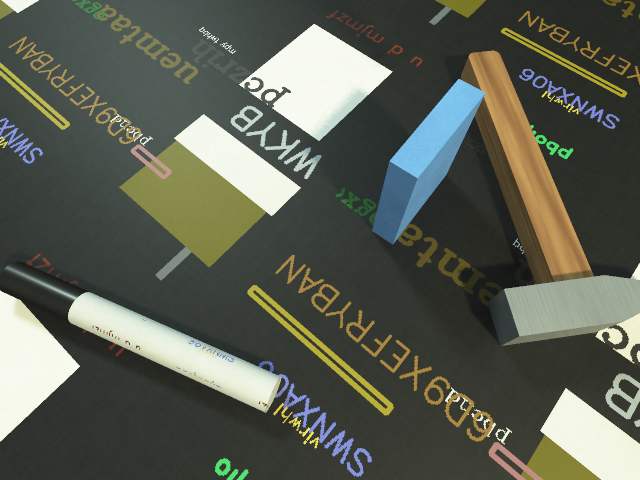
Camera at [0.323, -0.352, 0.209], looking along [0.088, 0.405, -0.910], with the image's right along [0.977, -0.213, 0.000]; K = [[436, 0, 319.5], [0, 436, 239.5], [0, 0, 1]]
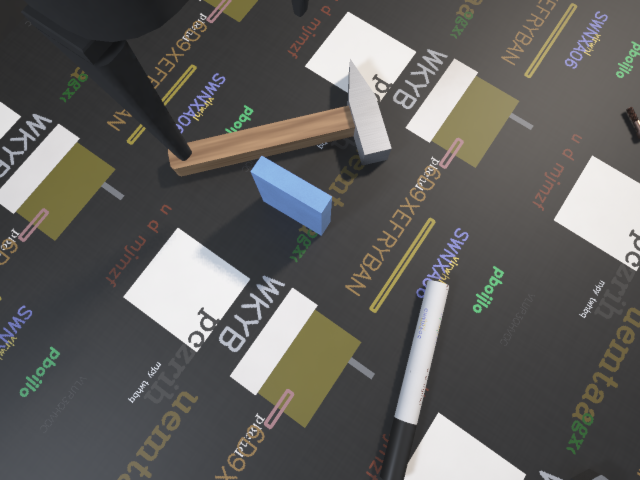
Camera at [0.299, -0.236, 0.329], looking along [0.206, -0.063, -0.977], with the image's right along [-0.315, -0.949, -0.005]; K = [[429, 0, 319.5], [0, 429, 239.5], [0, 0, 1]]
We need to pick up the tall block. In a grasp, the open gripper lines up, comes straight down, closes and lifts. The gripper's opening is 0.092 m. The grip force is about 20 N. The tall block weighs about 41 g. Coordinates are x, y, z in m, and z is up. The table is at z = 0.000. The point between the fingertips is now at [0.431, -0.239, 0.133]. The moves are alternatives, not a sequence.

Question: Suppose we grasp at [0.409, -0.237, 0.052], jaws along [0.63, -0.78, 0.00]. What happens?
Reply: It's held firmly, and lifts cleanly.

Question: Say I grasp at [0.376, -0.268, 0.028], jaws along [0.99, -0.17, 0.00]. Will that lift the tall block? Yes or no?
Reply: No

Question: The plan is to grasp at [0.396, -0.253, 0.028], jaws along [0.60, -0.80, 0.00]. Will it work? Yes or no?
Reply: Yes
